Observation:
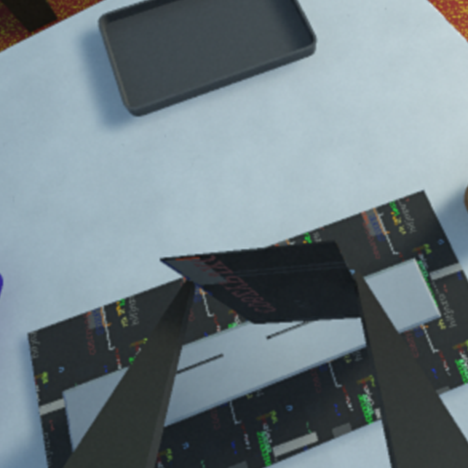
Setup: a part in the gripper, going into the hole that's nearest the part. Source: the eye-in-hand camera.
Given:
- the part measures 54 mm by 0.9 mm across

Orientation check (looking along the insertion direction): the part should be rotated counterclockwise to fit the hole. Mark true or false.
True
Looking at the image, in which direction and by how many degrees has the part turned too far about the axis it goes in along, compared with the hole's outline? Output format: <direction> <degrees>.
clockwise 19
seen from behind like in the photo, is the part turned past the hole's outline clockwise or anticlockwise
clockwise
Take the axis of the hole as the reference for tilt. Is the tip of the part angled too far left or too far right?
Too far right
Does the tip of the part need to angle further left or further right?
Further left
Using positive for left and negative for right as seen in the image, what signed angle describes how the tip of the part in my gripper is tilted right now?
-15°
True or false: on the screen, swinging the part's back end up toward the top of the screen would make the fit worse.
True
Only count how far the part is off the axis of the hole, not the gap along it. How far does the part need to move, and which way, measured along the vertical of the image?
1 mm toward the top
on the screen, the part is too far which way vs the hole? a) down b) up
a
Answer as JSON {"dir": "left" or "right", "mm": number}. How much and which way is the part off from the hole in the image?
{"dir": "left", "mm": 4}
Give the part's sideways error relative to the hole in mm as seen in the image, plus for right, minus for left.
-4 mm
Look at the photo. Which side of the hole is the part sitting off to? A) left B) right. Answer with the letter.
A
